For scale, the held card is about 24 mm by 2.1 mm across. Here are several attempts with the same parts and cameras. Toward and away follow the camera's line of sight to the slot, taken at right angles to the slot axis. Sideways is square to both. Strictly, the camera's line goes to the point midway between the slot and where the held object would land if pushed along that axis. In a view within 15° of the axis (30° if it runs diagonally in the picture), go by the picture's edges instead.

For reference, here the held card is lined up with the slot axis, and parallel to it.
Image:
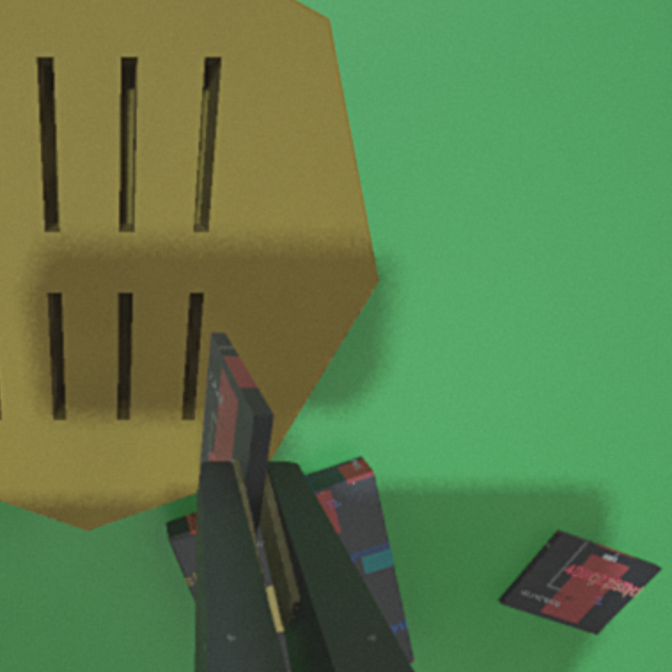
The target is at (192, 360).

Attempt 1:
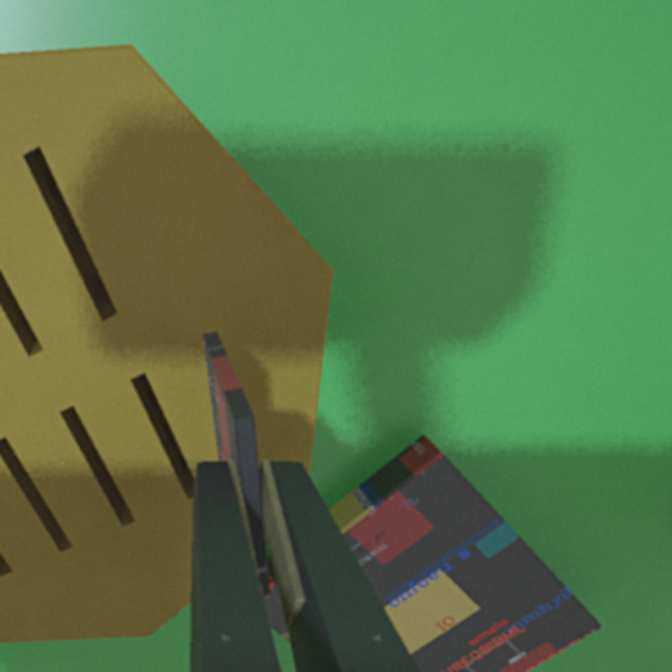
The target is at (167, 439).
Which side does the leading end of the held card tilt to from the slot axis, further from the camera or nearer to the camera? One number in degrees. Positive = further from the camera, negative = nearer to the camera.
0
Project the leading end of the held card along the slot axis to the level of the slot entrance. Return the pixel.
(214, 397)

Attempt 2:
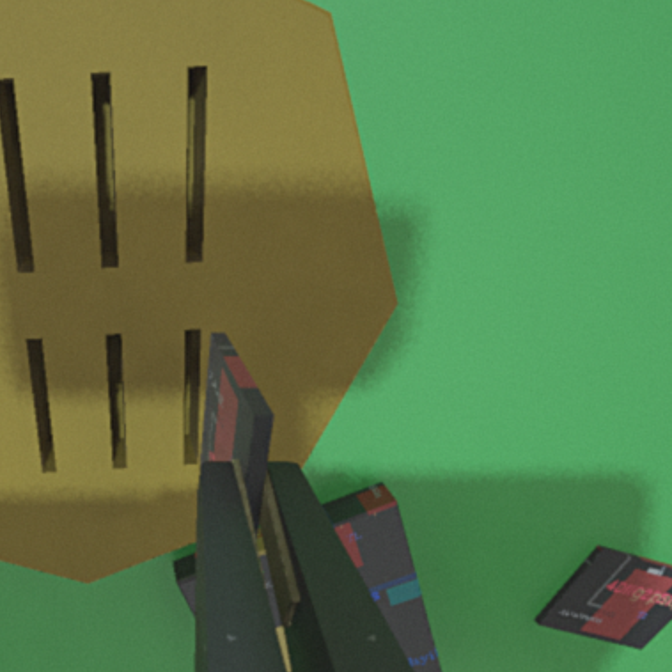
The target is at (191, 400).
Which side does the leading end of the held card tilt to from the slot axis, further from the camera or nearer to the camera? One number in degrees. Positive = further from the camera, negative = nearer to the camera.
2
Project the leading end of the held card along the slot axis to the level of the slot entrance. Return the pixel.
(201, 386)

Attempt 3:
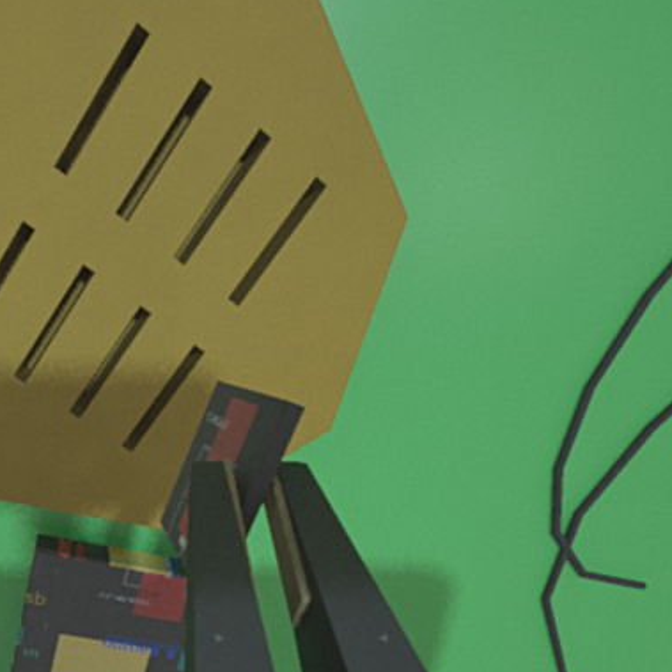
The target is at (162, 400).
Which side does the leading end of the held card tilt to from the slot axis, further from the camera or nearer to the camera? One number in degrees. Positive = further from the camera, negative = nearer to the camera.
7
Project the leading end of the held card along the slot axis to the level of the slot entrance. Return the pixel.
(171, 406)

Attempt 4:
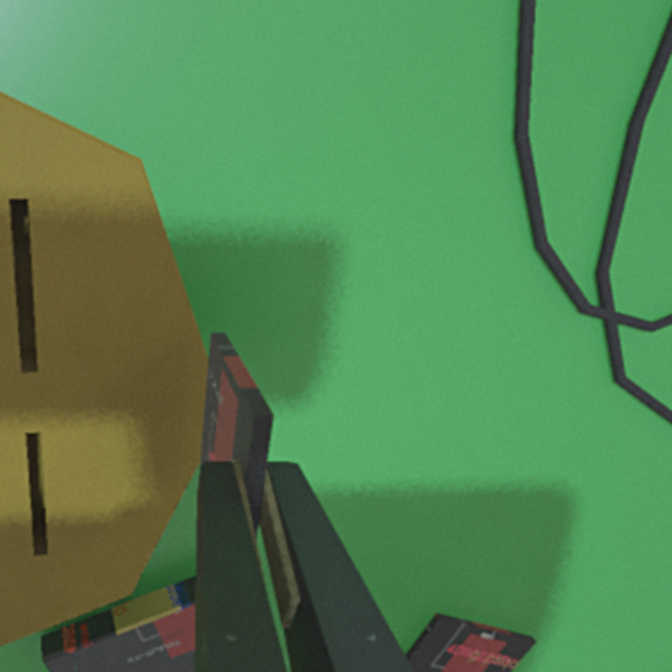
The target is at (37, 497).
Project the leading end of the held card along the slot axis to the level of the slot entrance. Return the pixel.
(200, 394)

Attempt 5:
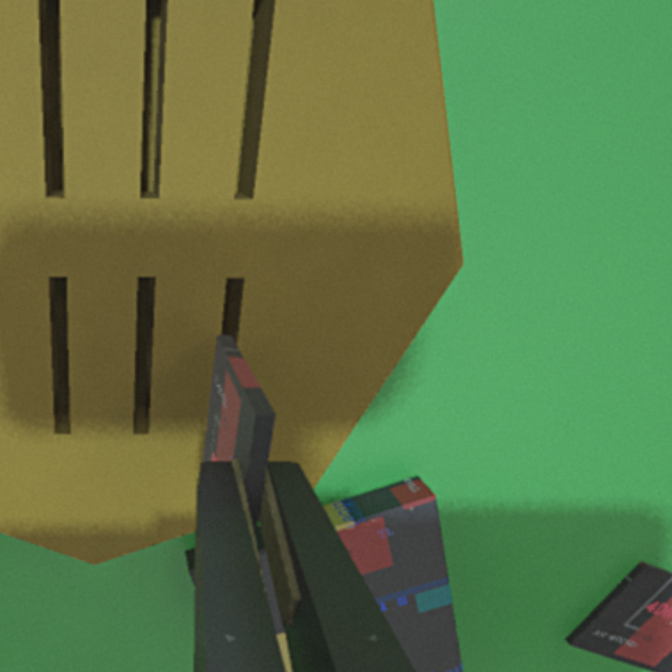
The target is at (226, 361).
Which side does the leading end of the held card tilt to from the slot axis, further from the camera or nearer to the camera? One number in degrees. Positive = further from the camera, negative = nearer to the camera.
1
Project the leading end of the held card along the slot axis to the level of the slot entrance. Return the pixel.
(212, 406)

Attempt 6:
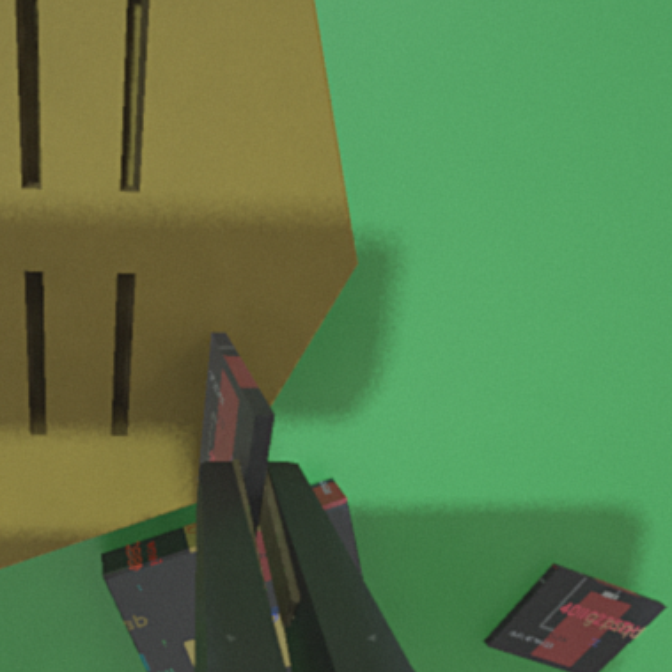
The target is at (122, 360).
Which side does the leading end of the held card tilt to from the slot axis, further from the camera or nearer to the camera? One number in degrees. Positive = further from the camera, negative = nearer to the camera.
1
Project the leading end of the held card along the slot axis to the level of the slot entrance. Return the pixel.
(210, 409)

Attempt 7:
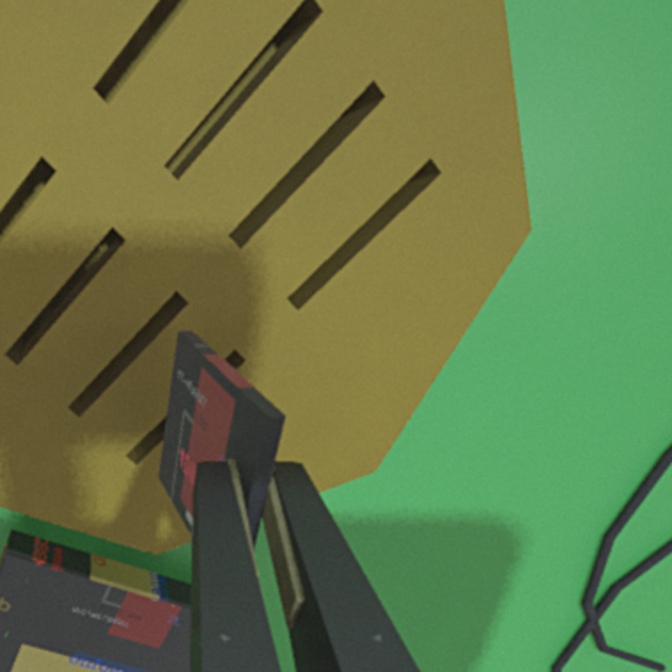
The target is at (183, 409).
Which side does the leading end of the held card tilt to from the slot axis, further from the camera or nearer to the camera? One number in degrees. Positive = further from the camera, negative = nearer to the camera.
-4
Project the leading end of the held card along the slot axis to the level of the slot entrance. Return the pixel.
(171, 398)
